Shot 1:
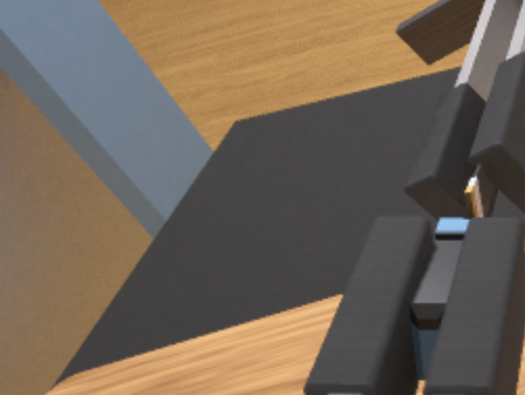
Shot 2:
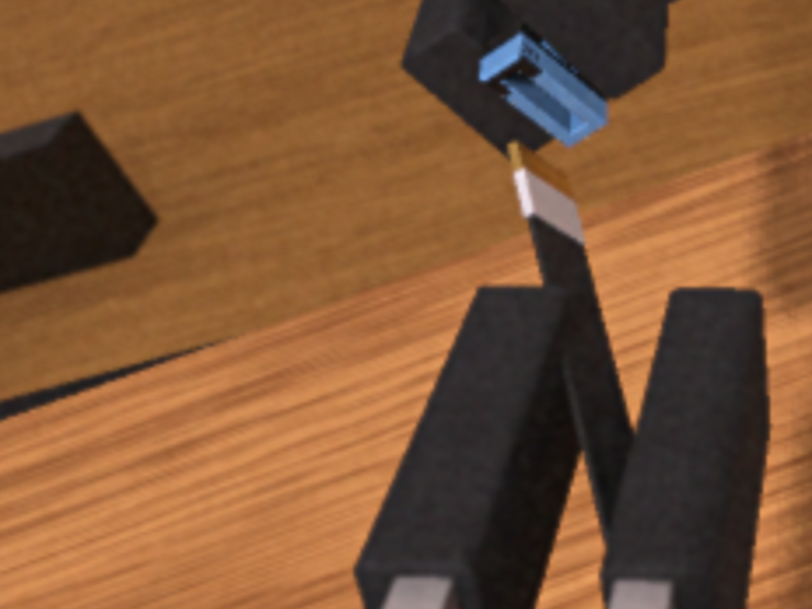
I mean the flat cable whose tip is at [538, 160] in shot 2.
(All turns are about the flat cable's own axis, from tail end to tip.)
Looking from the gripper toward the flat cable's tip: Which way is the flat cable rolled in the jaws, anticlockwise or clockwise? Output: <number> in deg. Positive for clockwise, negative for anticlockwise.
-22
